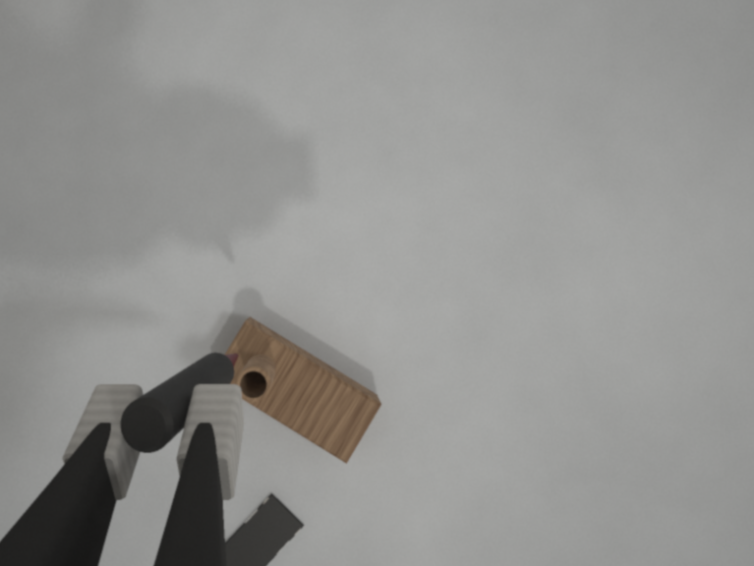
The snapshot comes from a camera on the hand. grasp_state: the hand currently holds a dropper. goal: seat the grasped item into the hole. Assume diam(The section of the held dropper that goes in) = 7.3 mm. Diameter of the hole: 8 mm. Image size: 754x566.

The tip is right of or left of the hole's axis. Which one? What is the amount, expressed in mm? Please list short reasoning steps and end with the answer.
Tip at [235, 355], hole at [253, 384]
Gap along the axis ≈ 7.5 mm
Pushed straight in, it lands at [239, 351]
Its miss has a component of 14.0 px left
Scale that way ≈ 3.36 px/mm
Offset = 14.0 / 3.36 = 4.2 mm
Final answer: Left, 4.2 mm
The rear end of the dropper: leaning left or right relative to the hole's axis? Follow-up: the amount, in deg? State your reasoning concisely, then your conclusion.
Tip at [235, 355]
50 mm back along its center line: [174, 403]
If it were straight, that would be at [198, 400]
The difference has a component of 24.0 px left
At about 5.16 px/mm, that's 24.0 / 5.16 = 4.7 mm
Its rear end leans asin(4.7 / 50) = 5° that way, so its tip points right
Final answer: Left, 5°
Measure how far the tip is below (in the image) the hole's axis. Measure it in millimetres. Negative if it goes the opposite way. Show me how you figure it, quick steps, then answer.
Tip at [235, 355], hole at [253, 384]
Gap along the axis ≈ 7.5 mm
Pushed straight in, it lands at [239, 351]
Its miss has a component of 33.0 px up in the image
Scale that way ≈ 3.4 px/mm
Offset = 33.0 / 3.4 = 9.7 mm
Final answer: -9.7
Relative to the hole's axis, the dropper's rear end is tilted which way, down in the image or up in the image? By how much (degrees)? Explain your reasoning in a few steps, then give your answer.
Tip at [235, 355]
50 mm back along its center line: [174, 403]
If it were straight, that would be at [198, 400]
The difference has a component of 3.9 px down in the image
At about 5.24 px/mm, that's 3.9 / 5.24 = 0.7 mm
Its rear end leans asin(0.7 / 50) = 1° that way, so its tip points up in the image
Final answer: Down, 1°
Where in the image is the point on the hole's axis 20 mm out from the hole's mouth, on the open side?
[244, 401]
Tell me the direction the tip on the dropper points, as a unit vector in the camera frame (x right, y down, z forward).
[0.10, 0.04, 0.99]
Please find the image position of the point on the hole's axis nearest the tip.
[250, 390]
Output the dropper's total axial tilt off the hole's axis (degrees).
5°
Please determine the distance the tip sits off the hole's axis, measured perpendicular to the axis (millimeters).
10.6 mm
